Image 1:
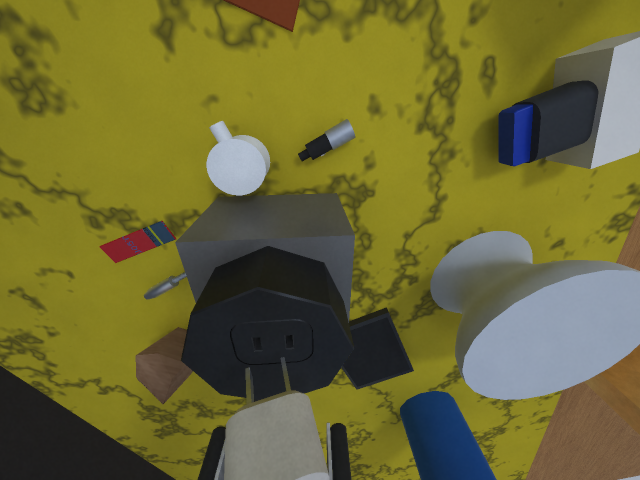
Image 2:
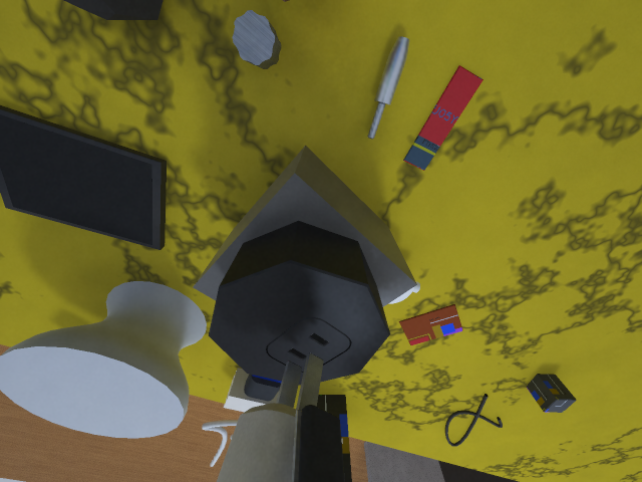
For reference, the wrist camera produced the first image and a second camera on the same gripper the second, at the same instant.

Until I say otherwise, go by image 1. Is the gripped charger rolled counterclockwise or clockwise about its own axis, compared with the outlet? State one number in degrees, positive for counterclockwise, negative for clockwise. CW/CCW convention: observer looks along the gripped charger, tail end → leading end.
2
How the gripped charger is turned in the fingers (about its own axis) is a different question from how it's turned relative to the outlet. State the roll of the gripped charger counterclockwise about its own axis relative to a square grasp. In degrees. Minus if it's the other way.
2
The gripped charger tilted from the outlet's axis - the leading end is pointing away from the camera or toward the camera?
away
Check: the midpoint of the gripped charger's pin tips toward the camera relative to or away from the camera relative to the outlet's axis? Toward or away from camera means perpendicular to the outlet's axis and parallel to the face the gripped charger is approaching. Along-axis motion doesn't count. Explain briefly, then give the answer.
Image 1: leading end at (266, 366), outlet at (273, 343)
Image 2: leading end at (304, 360), outlet at (308, 347)
Let g be the gap along the axis, d the offset away from image 1's camera, and s the offset to the right in image 1
s ≈ -1.5 mm
In image 1 it looks 8.1 mm out along the axis: 0.79 g + 0.62 d + 0.01 s = 8.1
In image 2 it looks 4.3 mm out along the axis: 0.82 g - 0.44 d + 0.37 s = 4.3
Solving: g = 7.7 mm, d = 3.3 mm
Answer: away
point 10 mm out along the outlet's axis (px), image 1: (270, 367)
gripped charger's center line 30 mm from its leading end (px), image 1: (278, 467)
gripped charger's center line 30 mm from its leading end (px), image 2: (281, 472)
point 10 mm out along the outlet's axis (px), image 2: (306, 371)
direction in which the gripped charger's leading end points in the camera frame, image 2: [0.16, -0.64, 0.75]
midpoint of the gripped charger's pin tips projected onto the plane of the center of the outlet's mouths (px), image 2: (306, 341)
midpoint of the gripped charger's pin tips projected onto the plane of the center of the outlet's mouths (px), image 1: (268, 348)
